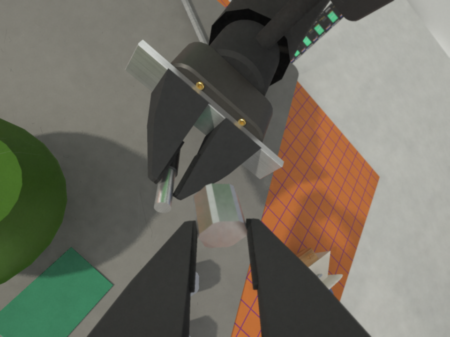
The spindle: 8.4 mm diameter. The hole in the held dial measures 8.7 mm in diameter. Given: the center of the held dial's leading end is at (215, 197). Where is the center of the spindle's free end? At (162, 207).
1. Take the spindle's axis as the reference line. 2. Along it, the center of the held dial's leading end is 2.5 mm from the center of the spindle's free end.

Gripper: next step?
Tilt the held dial's rear end 9° left, pivoting on its leading end. Move the held dial 25 mm left and 13 mm farther from the camera. Then push it straight on.
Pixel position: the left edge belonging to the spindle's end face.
(153, 207)
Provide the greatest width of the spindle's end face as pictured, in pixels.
17 px
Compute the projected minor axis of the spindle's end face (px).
11 px
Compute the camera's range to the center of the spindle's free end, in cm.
14.7 cm
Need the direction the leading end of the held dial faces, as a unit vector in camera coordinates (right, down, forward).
[-0.19, -0.71, 0.68]
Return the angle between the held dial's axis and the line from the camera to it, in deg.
52°
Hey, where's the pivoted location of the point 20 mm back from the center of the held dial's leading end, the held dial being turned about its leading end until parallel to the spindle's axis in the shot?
(216, 234)
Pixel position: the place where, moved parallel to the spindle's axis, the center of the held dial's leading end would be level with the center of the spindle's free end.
(215, 193)
